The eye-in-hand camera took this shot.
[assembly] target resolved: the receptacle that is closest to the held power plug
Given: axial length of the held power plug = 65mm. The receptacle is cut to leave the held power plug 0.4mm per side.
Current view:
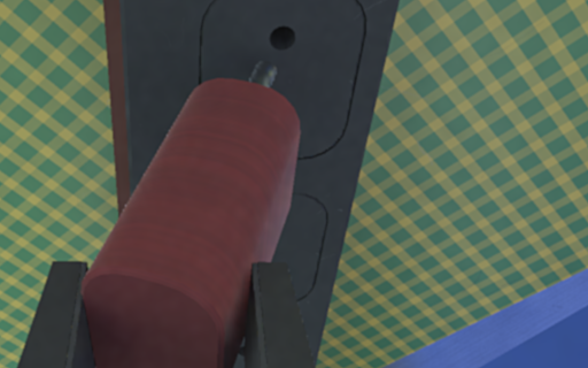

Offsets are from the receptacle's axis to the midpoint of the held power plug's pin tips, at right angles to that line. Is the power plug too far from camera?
Yes
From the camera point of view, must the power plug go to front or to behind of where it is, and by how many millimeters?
To front, 4.5 mm
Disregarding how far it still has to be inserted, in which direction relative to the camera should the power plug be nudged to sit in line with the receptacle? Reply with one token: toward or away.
toward
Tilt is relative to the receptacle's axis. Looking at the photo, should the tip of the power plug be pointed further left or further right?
It should be pointed further left.
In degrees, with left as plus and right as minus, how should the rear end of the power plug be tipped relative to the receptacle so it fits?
-19°
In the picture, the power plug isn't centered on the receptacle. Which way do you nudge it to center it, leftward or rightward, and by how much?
Rightward, 3.8 mm
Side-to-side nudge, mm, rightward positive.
3.8 mm
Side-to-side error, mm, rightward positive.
-3.8 mm
